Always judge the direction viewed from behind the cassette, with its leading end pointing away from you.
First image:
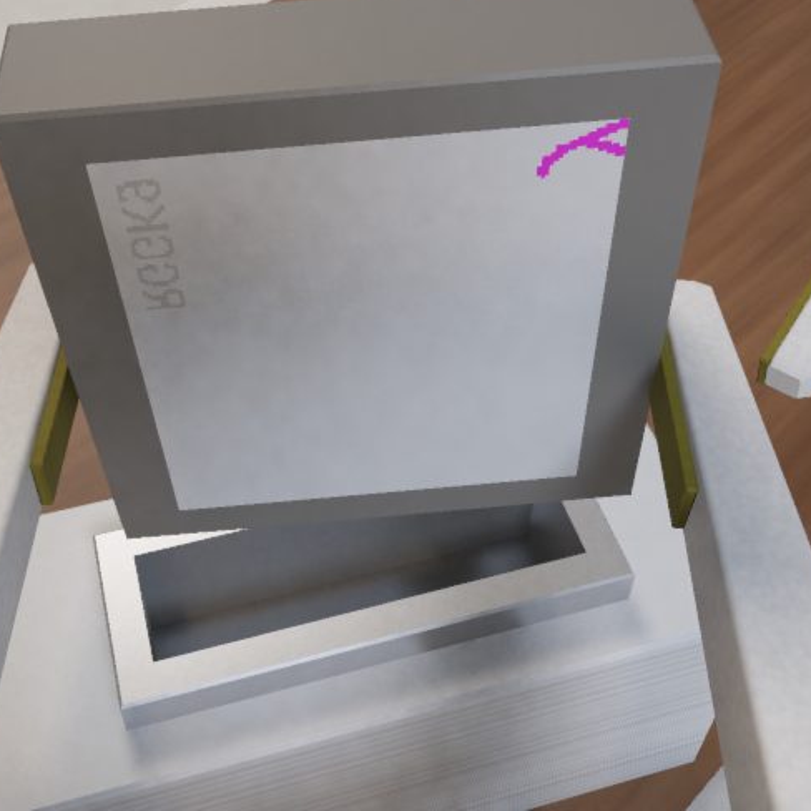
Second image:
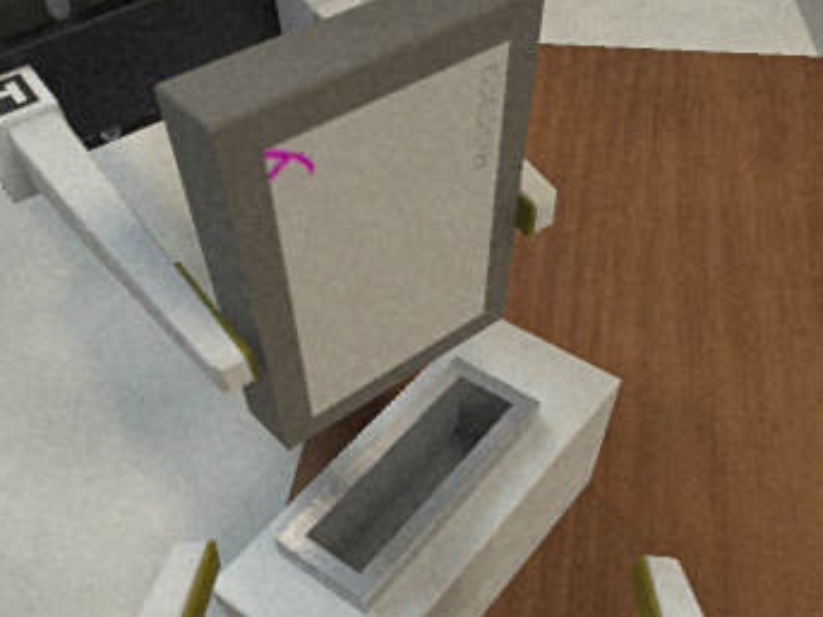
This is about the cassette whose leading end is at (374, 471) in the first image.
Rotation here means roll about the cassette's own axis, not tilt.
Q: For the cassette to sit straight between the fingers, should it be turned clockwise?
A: yes

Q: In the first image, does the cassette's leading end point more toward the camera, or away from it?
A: away

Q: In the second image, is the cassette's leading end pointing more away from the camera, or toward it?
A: away
